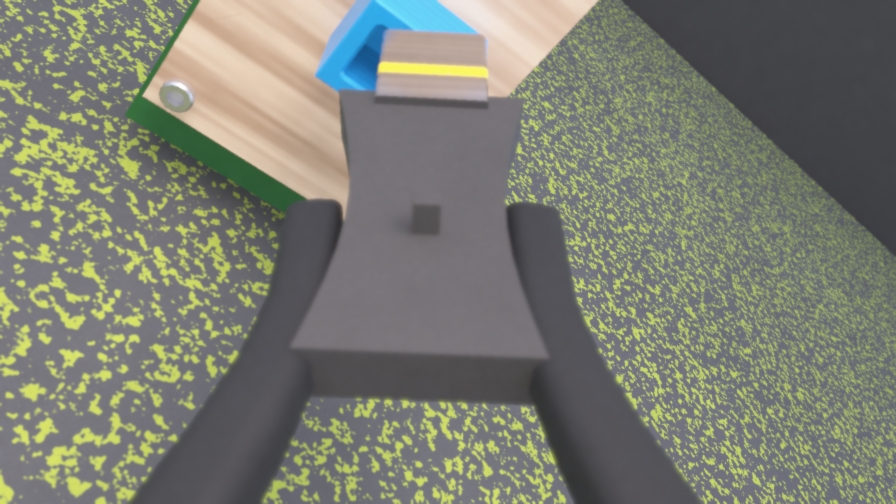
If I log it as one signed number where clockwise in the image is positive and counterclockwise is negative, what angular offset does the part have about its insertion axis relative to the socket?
-35°
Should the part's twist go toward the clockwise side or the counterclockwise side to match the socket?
clockwise
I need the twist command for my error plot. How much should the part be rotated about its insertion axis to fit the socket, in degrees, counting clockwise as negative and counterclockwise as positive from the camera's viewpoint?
-35°
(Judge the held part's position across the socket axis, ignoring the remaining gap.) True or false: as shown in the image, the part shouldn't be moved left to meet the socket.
False
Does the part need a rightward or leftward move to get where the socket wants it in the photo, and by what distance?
Leftward, 5 mm
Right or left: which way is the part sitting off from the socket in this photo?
right
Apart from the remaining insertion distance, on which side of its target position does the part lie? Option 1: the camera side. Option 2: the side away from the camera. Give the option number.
1
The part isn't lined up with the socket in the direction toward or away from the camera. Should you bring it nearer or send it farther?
Farther
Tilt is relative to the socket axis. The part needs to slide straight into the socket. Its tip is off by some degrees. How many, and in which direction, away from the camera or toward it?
6 degrees, toward the camera.
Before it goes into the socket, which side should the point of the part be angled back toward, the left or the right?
It should be angled back toward the right.
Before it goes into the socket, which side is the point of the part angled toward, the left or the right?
It's angled toward the left.
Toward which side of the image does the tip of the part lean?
Left
